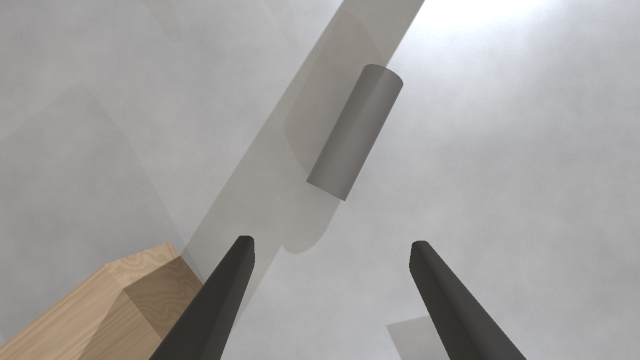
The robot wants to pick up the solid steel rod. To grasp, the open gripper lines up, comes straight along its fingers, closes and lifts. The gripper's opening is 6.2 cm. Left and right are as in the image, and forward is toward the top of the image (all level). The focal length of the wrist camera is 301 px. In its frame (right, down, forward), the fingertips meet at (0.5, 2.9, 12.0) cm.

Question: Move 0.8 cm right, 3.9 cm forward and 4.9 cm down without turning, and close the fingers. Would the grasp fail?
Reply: Yes.

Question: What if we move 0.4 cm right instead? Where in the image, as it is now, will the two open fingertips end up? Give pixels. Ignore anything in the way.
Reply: (264, 250) and (419, 255)

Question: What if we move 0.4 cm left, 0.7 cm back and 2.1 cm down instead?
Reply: (255, 255) and (388, 259)

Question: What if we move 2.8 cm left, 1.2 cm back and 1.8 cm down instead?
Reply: (201, 269) and (337, 273)

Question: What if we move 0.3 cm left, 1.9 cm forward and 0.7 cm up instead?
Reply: (243, 204) and (407, 209)

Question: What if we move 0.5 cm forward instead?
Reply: (254, 237) and (410, 242)

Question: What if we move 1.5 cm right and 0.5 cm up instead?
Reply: (290, 252) and (452, 257)
